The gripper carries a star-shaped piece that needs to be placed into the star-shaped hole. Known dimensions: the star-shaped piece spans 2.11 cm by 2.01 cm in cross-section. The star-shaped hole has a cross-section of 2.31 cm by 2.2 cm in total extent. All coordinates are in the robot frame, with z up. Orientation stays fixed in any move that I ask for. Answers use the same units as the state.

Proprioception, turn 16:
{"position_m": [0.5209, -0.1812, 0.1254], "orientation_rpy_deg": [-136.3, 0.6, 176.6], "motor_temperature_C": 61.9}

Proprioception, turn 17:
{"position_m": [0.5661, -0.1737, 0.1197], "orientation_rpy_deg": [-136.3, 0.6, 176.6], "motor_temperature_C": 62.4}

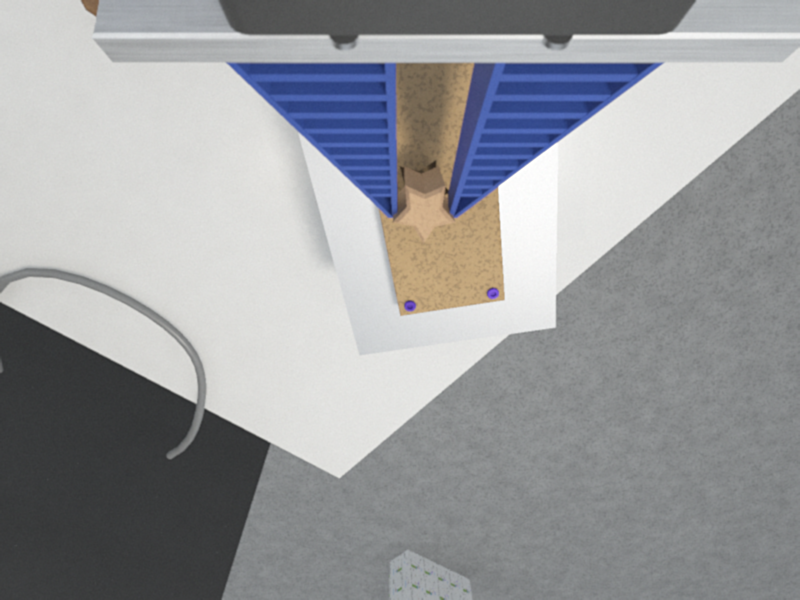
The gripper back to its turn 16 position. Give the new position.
[0.5209, -0.1812, 0.1254]
